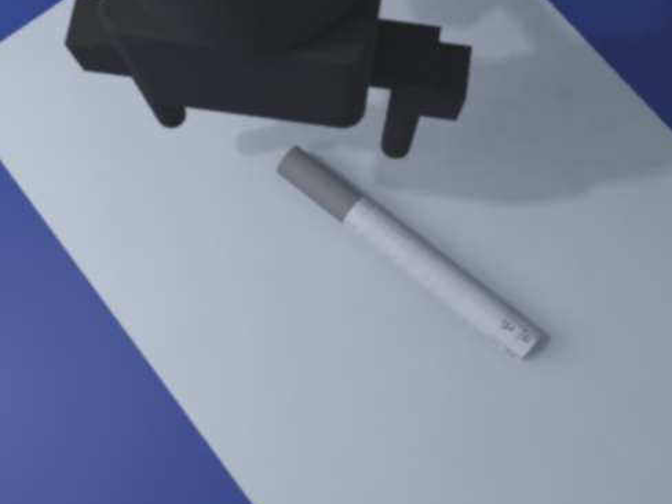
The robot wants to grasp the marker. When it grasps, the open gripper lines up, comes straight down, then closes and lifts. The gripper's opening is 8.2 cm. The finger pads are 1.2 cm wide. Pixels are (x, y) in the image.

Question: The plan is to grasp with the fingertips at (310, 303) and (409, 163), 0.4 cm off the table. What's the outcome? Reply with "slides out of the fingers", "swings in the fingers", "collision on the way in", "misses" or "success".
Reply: success
